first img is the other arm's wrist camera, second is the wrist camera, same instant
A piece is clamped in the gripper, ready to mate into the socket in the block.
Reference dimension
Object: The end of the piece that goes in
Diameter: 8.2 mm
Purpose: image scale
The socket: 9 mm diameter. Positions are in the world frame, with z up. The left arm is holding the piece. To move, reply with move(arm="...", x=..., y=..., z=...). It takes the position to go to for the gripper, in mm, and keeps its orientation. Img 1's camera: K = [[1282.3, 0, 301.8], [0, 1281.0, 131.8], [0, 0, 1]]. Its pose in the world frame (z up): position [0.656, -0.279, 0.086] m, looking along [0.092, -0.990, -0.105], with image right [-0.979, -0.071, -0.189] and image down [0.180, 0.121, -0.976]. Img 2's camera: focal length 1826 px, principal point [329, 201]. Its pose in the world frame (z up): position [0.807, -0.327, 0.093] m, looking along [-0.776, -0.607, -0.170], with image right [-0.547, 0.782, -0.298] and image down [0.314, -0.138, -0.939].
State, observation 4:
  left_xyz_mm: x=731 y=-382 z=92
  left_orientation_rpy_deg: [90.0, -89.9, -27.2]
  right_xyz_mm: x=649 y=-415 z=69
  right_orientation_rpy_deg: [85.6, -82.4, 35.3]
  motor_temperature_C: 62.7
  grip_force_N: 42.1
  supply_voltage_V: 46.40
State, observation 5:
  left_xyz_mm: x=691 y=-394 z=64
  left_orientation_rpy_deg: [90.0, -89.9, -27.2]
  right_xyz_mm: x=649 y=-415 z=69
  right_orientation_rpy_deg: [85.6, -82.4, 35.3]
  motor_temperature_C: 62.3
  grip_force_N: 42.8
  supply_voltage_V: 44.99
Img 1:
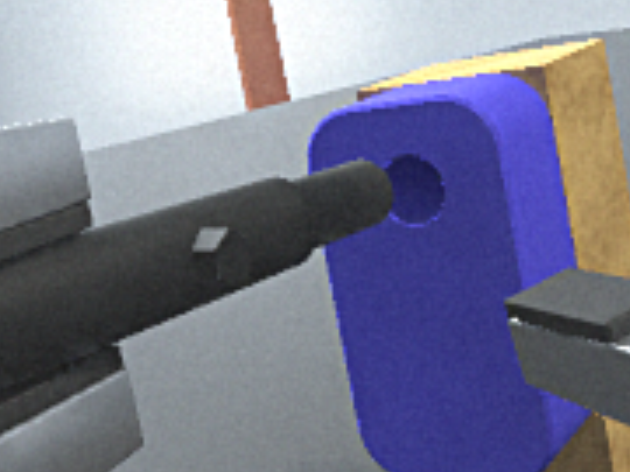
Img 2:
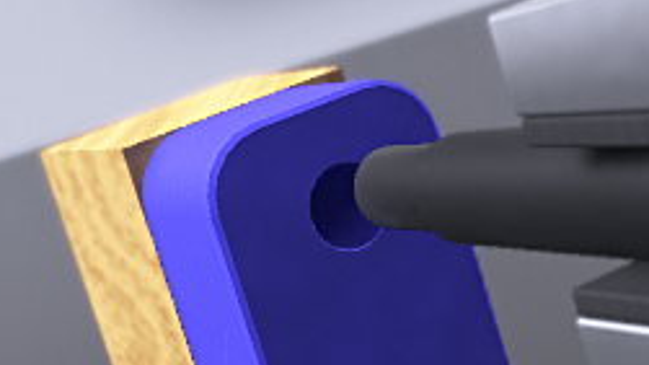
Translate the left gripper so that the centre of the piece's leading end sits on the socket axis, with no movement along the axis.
move(arm="left", x=691, y=-394, z=62)
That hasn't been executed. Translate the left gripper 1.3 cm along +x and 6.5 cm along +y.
move(arm="left", x=704, y=-329, z=64)
